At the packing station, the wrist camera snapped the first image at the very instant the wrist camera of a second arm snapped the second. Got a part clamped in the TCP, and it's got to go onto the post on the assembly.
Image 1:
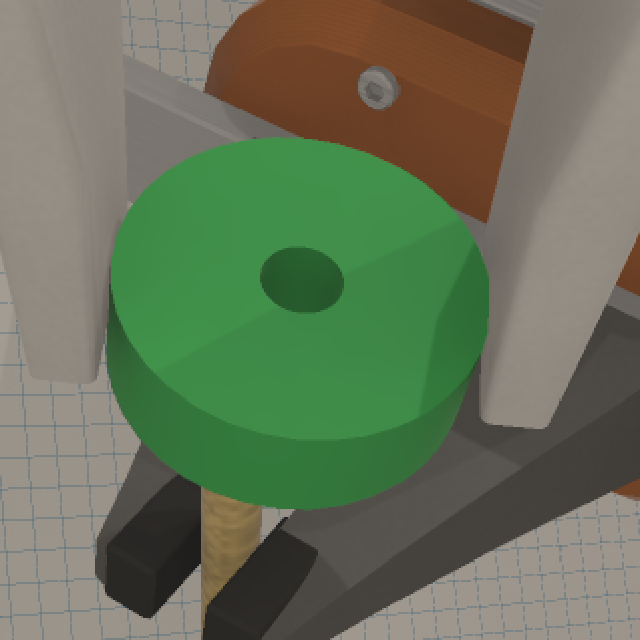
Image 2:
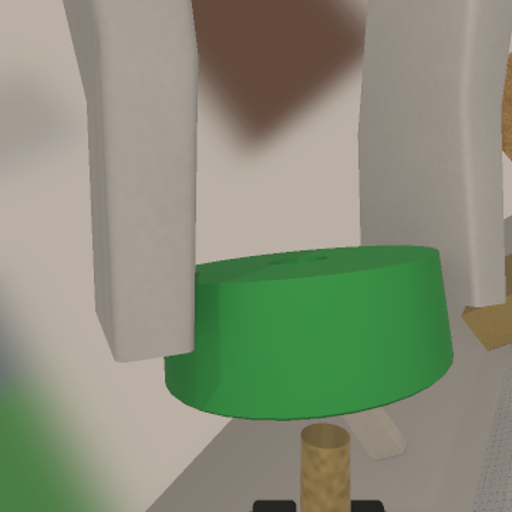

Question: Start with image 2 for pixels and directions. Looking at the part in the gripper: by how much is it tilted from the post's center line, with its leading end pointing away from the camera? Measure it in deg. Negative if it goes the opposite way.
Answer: 0
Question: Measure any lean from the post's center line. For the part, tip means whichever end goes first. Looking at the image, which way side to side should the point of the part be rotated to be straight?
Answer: Left
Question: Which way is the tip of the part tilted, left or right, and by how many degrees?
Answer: Right, 7 degrees
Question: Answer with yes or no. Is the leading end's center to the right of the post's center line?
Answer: No
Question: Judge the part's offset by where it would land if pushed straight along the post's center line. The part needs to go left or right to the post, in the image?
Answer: Right
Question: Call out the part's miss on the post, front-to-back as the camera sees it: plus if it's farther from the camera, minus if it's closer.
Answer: -4 mm
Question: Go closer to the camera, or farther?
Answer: Farther.
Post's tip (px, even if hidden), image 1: (233, 446)
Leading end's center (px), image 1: (284, 357)
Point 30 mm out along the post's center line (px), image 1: (240, 218)
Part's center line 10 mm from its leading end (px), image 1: (300, 288)
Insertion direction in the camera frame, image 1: [0.01, 0.58, 0.82]
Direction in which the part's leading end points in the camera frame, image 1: [-0.08, 0.51, 0.86]
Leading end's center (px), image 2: (307, 355)
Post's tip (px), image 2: (325, 435)
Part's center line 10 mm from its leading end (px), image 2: (299, 269)
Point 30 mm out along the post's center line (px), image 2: (326, 195)
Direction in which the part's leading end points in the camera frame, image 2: [0.10, 0.99, -0.12]
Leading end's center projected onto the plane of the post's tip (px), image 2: (306, 453)
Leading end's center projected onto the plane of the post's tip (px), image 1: (279, 430)
